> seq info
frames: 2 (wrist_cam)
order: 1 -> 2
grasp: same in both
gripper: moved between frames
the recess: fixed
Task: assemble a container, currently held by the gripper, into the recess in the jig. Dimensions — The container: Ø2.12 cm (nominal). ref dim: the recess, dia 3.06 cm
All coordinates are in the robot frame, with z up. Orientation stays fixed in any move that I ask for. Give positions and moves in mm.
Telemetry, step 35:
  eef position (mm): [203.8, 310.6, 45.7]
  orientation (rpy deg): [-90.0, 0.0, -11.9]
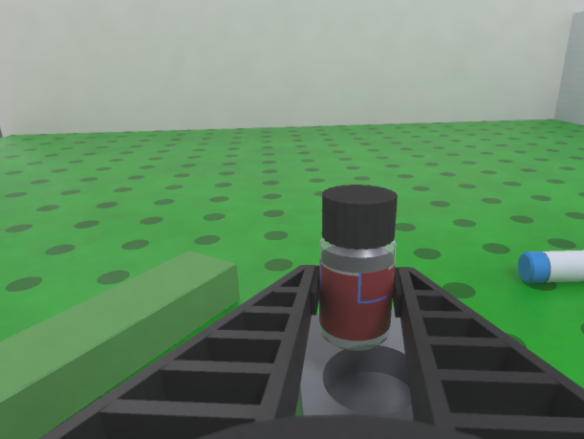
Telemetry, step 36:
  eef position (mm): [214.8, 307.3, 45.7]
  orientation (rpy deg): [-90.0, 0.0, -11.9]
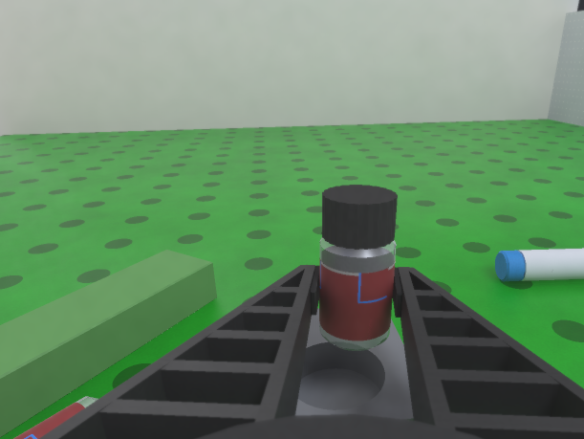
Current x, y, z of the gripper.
[214.8, 307.3, 45.7]

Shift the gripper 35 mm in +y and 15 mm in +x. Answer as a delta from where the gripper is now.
[15.0, 35.0, 0.0]

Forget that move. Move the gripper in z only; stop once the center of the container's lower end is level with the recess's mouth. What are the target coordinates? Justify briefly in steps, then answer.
Now at [214.8, 307.3, 45.7]
Move by [0.0, 0.0, -12.0]
x: 214.8 + 0.0 = 214.8
y: 307.3 + 0.0 = 307.3
z: 45.7 - 12.0 = 33.7
Answer: [214.8, 307.3, 33.7]

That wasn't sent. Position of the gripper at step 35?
[203.8, 310.6, 45.7]
